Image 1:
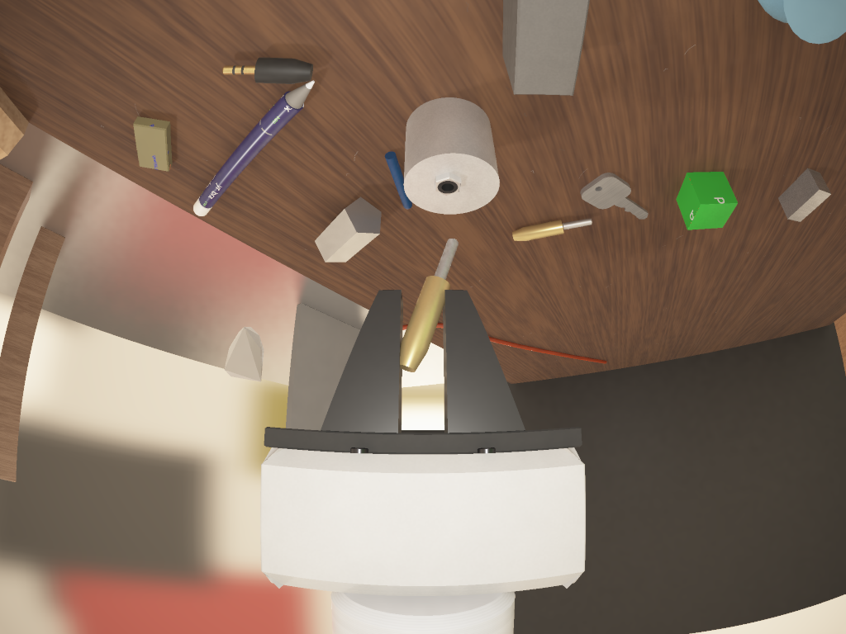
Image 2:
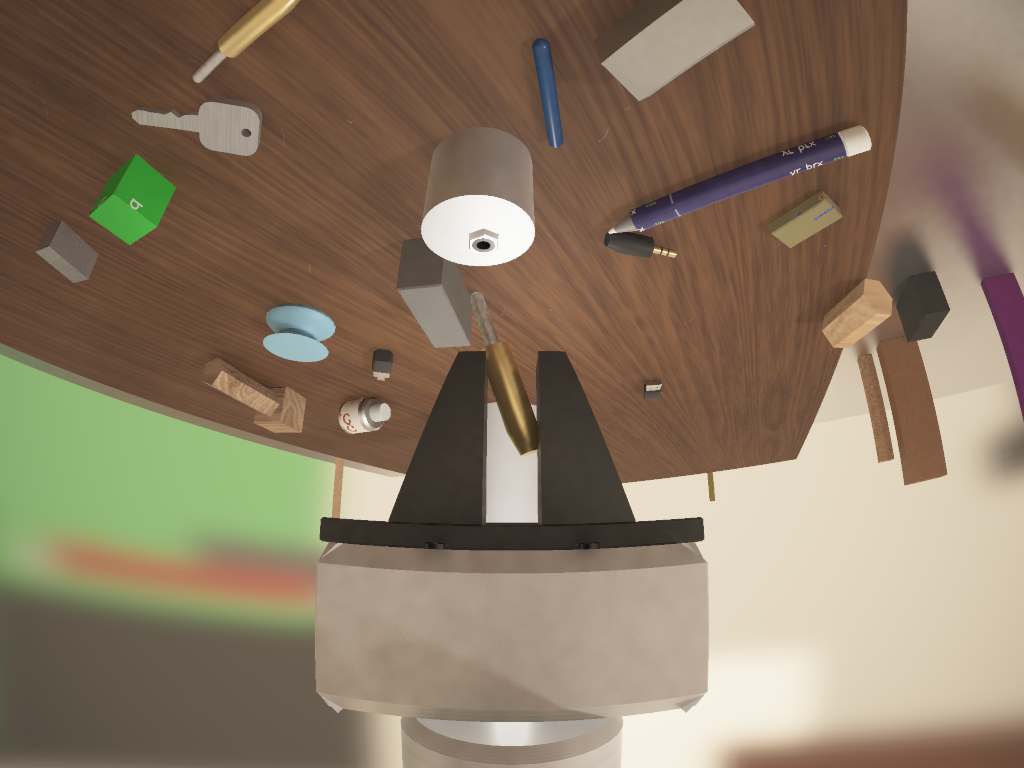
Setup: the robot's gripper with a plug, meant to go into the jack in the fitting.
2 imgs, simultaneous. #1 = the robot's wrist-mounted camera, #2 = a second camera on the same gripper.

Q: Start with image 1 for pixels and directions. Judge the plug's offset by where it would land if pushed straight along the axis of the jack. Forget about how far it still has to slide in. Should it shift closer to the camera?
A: Yes
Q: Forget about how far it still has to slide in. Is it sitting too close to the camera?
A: No
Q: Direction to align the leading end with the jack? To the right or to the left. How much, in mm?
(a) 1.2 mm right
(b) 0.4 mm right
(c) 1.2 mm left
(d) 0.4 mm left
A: c
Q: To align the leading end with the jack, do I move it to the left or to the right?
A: Left
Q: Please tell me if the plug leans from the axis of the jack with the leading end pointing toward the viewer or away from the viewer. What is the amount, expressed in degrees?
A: Away, 5°
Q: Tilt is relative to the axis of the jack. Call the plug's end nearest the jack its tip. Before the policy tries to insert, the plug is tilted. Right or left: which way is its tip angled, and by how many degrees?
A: Right, 18 degrees
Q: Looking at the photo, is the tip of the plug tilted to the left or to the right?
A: To the right.
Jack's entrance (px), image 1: (447, 187)
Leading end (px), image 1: (453, 240)
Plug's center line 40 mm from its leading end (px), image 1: (415, 343)
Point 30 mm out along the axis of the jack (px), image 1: (450, 257)
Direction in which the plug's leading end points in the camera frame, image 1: [0.32, -0.86, 0.39]
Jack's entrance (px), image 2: (483, 245)
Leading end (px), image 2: (475, 294)
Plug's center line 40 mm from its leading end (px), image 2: (520, 422)
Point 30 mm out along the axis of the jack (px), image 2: (480, 327)
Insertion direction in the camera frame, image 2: [0.00, -0.94, 0.35]
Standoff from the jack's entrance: 21.2 mm
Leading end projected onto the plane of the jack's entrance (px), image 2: (478, 238)
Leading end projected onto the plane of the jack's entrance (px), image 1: (451, 193)
